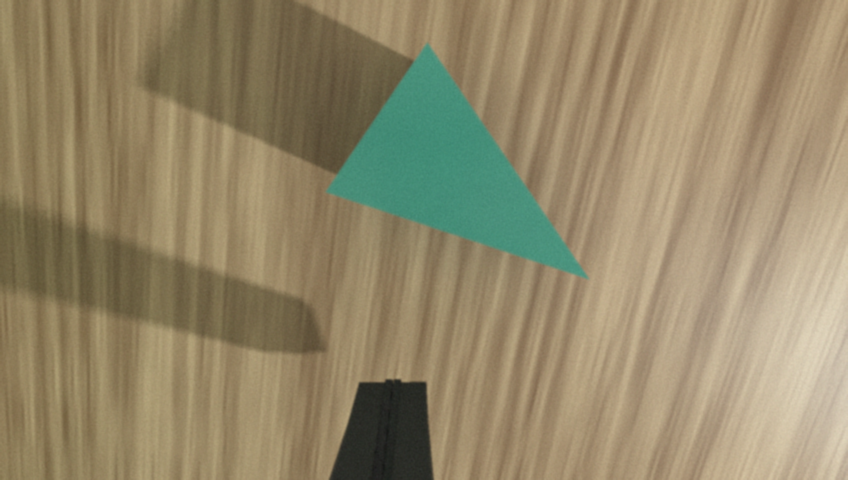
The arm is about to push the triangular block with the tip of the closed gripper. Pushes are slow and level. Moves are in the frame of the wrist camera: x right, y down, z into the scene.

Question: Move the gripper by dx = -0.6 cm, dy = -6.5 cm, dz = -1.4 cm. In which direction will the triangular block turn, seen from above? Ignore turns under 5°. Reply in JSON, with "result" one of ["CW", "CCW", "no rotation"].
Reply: {"result": "CW"}

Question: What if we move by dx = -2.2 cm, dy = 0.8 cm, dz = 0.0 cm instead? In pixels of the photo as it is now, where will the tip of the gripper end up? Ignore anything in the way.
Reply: (312, 430)
